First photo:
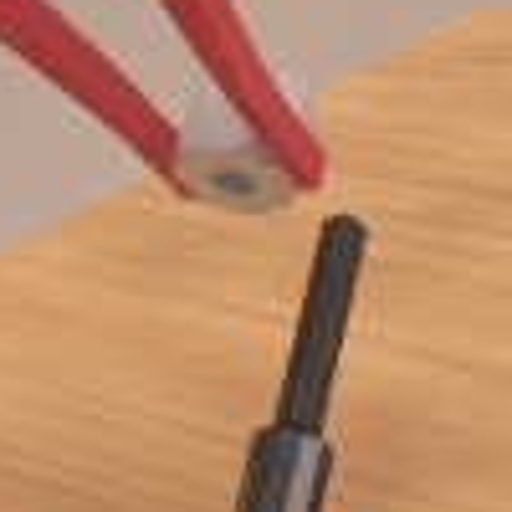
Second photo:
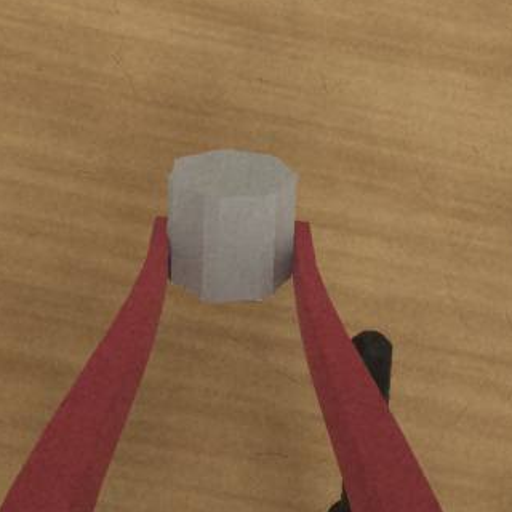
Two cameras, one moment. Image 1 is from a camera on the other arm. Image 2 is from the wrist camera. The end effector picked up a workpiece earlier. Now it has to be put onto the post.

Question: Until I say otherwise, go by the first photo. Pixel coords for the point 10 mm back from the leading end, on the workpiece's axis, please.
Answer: [247, 133]
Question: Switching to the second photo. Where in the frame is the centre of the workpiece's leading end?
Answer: [229, 271]
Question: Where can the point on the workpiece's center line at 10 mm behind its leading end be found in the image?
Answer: [230, 218]
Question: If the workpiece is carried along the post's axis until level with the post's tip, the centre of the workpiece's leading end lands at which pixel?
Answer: [227, 323]
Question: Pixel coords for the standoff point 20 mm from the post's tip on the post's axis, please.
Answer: [379, 230]
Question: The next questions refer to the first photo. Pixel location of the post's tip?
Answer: [347, 220]
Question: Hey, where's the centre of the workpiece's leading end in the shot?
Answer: [232, 182]
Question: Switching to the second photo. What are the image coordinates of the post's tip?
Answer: [372, 337]
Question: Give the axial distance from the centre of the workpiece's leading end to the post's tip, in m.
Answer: 0.0100 m
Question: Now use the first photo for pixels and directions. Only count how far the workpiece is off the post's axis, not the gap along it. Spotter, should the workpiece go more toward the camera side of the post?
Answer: Yes
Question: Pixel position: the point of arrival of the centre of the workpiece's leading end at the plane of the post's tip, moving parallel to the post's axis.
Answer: [218, 234]
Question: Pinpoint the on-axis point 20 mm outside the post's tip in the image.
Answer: [372, 113]
